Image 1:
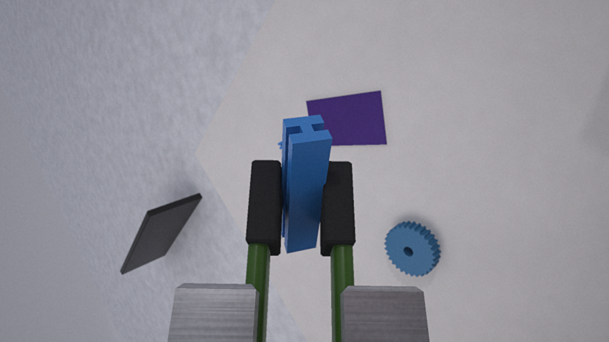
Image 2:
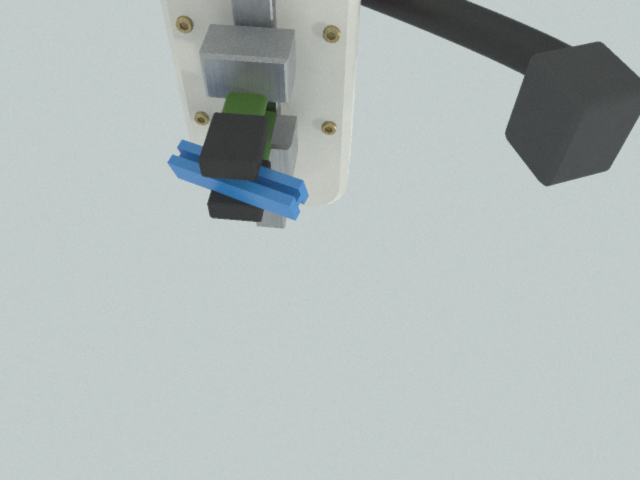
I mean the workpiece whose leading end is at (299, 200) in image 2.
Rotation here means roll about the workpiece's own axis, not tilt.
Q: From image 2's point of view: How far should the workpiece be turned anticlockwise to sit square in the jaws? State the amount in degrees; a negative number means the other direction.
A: -16
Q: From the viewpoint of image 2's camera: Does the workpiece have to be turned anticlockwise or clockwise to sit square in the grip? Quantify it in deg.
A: Clockwise, 16°
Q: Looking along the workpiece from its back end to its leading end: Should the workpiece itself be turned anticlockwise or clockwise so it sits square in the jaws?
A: Anticlockwise
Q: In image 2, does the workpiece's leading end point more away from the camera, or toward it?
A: Toward
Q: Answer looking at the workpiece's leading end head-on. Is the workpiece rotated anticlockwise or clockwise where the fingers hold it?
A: Anticlockwise
